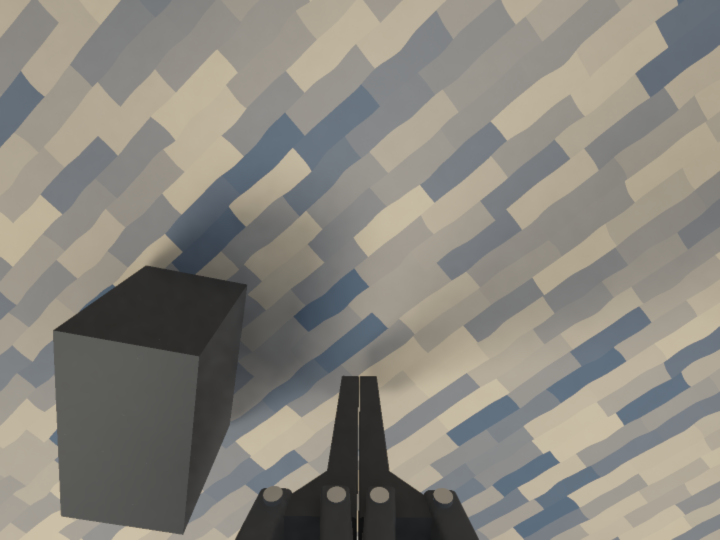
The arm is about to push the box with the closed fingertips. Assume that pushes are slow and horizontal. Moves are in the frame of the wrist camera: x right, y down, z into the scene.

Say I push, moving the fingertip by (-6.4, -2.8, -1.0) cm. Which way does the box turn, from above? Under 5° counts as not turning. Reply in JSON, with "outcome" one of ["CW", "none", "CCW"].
{"outcome": "CCW"}
